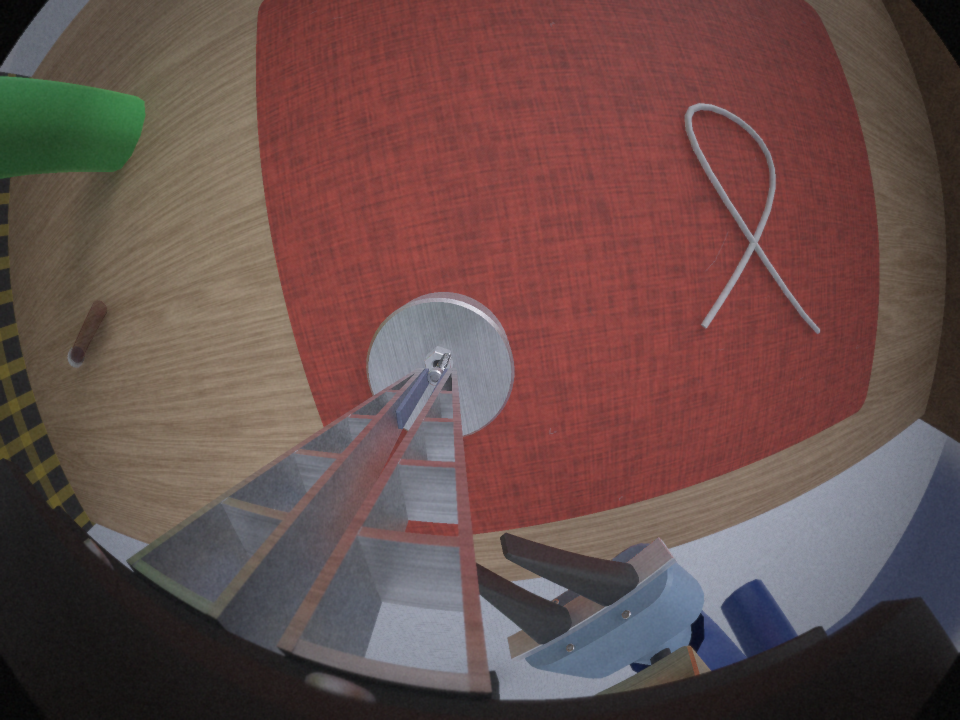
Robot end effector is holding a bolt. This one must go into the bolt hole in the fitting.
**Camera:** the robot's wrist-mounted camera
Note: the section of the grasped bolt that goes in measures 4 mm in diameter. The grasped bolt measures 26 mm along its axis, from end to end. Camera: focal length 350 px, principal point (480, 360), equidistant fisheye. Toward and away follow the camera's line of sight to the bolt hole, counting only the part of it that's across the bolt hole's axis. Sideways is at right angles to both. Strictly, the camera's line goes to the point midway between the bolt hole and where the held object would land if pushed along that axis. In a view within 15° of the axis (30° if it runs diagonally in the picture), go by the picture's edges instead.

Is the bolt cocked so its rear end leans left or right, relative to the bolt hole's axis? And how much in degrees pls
4° left
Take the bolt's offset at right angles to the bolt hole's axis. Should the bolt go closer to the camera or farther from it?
Farther
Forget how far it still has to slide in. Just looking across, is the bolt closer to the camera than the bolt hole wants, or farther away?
closer
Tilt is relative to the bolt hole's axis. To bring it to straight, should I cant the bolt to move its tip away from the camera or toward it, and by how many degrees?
Tip away from the camera, 3°
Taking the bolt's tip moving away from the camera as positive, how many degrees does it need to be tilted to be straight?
3°
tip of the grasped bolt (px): (447, 356)
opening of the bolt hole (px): (437, 365)
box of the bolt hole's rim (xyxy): [432, 360, 443, 370]
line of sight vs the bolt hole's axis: 19°
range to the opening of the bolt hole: 15.8 cm
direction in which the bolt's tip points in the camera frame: [0.09, -0.31, 0.95]
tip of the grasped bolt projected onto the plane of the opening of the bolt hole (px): (447, 354)
